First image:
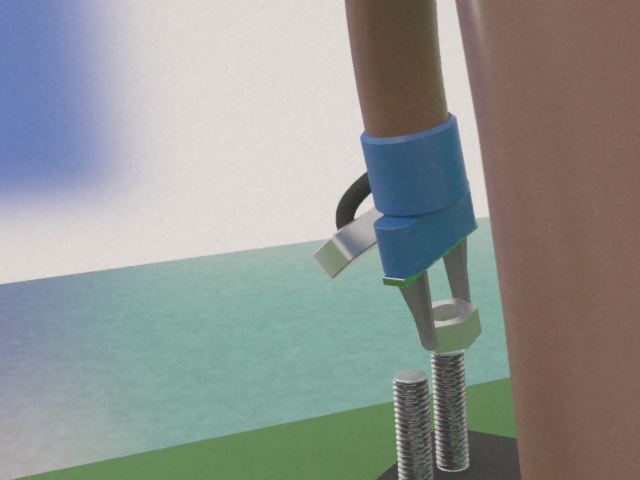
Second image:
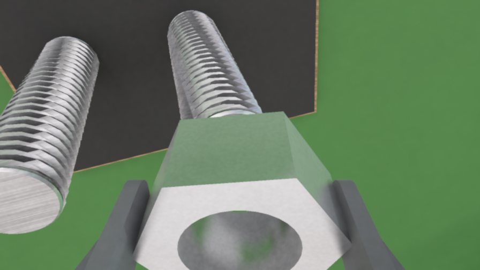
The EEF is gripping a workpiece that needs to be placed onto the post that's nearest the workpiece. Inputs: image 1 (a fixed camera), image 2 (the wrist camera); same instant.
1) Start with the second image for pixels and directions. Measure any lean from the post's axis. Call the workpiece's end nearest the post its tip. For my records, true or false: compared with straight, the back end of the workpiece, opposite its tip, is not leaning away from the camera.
True
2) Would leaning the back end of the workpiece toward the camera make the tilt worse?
Yes
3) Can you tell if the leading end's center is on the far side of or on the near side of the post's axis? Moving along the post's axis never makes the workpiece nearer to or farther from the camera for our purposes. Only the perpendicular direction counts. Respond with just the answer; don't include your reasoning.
Far side
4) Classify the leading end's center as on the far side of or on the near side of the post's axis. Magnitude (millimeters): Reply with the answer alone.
Far side, 3.0 mm
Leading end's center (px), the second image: [239, 179]
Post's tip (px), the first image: [447, 349]
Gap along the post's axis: 8.7 mm
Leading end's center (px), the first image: [450, 337]
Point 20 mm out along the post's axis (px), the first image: [445, 321]
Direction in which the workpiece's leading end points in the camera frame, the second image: [0.00, -0.60, 0.80]
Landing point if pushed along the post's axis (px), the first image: [451, 349]
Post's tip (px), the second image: [231, 148]
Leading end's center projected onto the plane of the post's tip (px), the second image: [232, 157]
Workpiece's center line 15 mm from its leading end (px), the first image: [446, 319]
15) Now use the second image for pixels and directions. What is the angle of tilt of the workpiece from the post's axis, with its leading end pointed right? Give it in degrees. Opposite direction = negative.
13
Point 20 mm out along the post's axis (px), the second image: [251, 205]
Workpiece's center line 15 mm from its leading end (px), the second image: [239, 229]
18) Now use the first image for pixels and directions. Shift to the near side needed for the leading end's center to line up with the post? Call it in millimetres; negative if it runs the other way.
-1.6
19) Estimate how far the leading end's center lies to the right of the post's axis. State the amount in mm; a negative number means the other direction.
2.6
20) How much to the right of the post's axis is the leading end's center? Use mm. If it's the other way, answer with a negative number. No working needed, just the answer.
2.6
